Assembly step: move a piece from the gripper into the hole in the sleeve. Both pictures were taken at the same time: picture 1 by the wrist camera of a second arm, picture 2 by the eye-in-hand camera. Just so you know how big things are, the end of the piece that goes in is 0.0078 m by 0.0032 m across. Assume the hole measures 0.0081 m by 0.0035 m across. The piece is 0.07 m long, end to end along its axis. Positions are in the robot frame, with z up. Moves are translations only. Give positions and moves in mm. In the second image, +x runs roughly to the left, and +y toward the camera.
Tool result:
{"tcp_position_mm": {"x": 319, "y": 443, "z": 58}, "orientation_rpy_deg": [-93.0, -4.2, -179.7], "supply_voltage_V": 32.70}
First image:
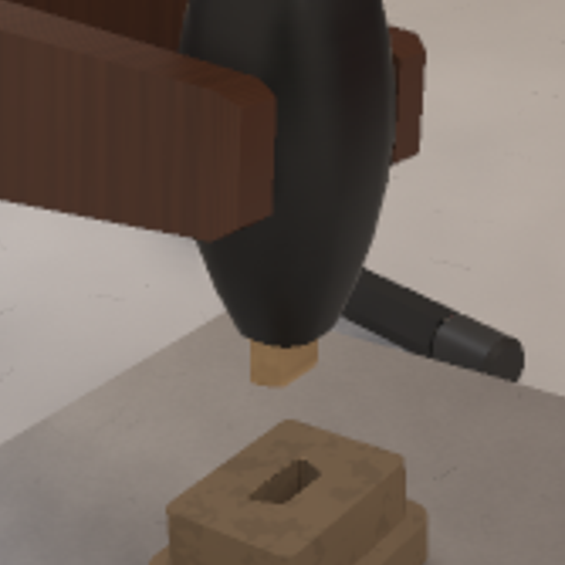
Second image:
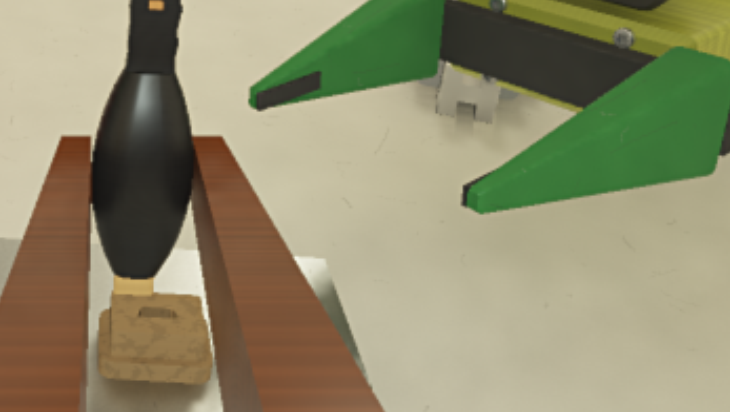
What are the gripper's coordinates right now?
{"x": 319, "y": 443, "z": 58}

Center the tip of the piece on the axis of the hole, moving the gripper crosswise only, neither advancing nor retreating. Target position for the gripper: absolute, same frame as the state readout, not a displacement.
{"x": 313, "y": 439, "z": 58}
